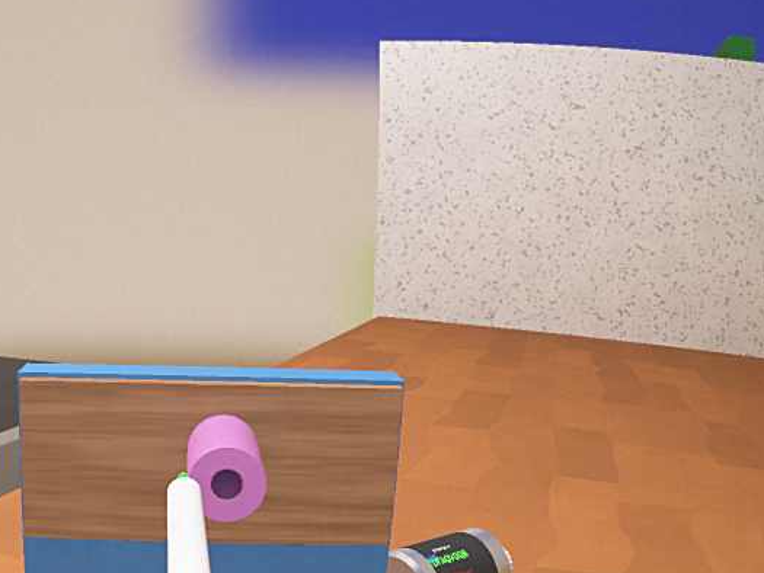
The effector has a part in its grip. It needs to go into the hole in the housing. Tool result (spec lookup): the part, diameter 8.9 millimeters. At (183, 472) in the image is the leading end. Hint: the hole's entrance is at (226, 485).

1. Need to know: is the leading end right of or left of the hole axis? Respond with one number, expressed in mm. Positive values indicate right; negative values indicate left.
-12
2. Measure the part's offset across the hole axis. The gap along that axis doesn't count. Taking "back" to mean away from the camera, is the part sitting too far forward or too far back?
too far forward
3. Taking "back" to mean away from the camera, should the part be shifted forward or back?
back
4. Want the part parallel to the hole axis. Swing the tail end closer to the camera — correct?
yes
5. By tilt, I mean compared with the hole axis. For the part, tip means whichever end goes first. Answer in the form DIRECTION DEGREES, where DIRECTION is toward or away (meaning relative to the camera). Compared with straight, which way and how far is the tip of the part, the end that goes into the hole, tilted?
toward 1.9
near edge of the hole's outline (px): (226, 470)
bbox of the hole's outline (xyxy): [211, 470, 242, 500]
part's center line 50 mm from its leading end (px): (187, 548)
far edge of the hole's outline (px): (227, 500)
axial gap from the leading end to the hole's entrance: 13 mm
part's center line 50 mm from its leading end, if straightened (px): (179, 541)
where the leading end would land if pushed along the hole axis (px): (183, 459)
